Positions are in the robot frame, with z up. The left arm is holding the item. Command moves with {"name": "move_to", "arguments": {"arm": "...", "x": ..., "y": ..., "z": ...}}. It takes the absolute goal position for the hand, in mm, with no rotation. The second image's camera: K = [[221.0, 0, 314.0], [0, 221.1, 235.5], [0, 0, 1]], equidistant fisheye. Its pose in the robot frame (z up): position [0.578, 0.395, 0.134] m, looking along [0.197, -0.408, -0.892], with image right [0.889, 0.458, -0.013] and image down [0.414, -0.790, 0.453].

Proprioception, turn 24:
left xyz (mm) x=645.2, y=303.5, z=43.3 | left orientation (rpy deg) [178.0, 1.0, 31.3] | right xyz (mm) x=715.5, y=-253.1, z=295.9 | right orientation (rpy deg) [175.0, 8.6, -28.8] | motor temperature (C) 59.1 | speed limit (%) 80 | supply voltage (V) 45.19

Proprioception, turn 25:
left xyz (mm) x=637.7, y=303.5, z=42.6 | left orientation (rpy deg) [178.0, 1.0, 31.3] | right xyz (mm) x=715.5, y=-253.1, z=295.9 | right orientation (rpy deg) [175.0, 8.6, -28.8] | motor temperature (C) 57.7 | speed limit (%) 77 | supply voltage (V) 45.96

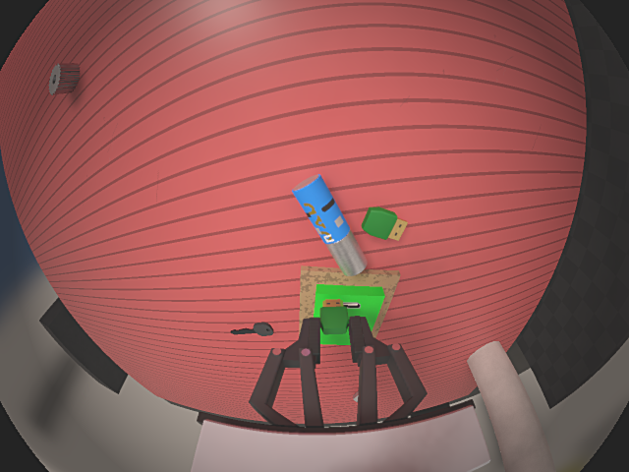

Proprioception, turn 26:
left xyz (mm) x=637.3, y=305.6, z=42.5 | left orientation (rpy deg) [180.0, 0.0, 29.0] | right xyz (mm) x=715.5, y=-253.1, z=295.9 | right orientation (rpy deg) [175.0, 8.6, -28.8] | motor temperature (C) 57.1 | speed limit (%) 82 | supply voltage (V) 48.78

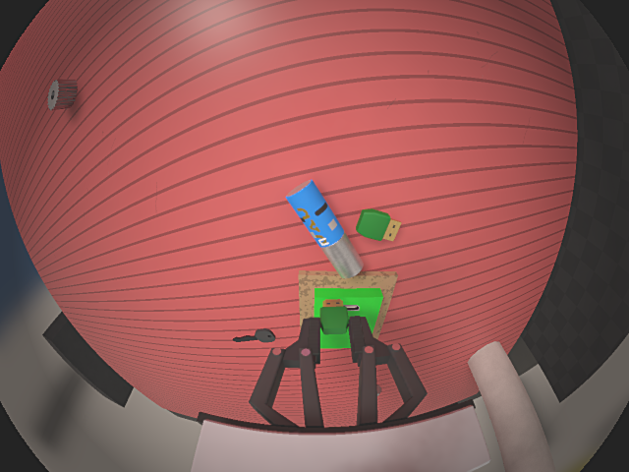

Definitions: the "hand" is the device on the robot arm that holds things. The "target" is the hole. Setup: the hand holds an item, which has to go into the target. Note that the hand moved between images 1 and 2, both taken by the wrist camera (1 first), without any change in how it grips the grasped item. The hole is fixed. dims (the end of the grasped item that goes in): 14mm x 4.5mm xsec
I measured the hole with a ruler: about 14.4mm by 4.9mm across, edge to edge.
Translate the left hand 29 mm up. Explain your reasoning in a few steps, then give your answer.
Now at x=637.3, y=305.6, z=42.5
Move by x=0.0, y=0.0, z=29.0
x: 637.3 + 0.0 = 637.3
y: 305.6 + 0.0 = 305.6
z: 42.5 + 29.0 = 71.5
=> {"name": "move_to", "arguments": {"arm": "left", "x": 637.3, "y": 305.6, "z": 71.5}}

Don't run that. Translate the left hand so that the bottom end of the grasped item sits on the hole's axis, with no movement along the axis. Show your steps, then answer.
Now at x=637.3, y=305.6, z=42.5
Move by x=15.7, y=-2.6, z=0.0
x: 637.3 + 15.7 = 653.0
y: 305.6 - 2.6 = 303.0
z: 42.5 + 0.0 = 42.5
=> {"name": "move_to", "arguments": {"arm": "left", "x": 653.0, "y": 303.0, "z": 42.5}}

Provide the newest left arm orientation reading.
[180.0, 0.0, 29.0]
